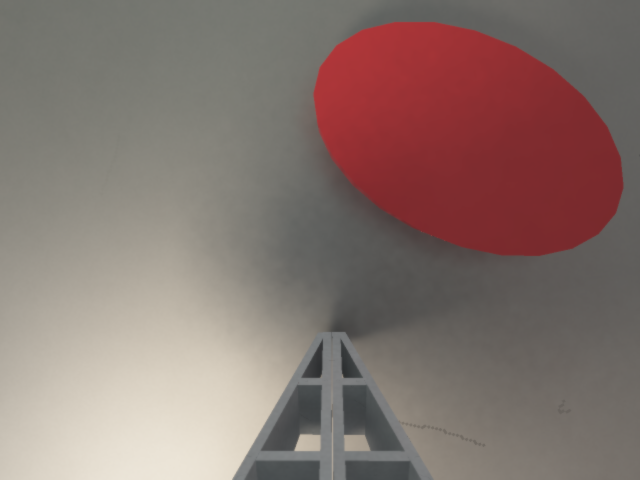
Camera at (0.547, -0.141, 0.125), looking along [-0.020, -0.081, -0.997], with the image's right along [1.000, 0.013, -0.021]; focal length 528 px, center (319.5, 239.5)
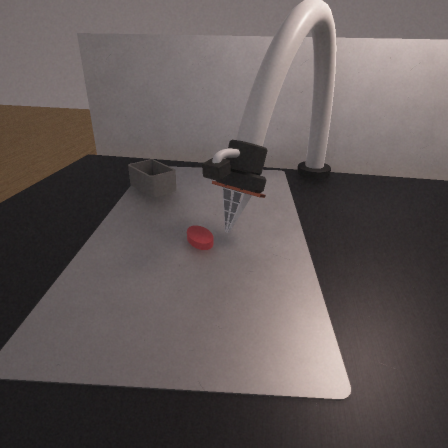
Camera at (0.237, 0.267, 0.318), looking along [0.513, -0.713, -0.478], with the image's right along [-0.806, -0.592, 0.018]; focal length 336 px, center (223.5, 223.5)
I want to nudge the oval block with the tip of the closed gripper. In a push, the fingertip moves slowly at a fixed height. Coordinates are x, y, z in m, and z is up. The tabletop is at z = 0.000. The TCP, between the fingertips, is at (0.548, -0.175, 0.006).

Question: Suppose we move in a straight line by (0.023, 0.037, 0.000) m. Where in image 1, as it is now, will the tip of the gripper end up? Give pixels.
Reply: (436, 185)

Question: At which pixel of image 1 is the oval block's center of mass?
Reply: (460, 143)

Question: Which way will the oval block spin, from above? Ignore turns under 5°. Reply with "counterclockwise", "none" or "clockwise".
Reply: none
